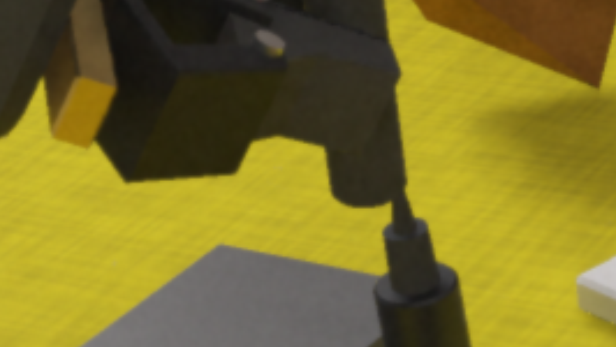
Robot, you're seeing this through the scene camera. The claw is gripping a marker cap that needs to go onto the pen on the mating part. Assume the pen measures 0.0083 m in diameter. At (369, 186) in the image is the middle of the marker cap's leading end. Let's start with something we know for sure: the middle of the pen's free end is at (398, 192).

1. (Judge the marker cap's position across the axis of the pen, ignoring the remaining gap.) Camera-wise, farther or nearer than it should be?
Farther
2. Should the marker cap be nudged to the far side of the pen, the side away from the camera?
No
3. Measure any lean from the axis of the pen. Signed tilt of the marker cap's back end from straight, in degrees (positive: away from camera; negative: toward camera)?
-7.6°
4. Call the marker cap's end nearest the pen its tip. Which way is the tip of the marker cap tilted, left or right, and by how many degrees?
Left, 3.0 degrees
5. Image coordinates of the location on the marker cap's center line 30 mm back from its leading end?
(347, 30)
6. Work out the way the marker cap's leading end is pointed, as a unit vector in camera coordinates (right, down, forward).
[0.10, 0.83, 0.55]
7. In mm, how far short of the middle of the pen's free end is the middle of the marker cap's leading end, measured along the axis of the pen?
1 mm
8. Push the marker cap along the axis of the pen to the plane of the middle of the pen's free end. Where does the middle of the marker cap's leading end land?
(370, 191)
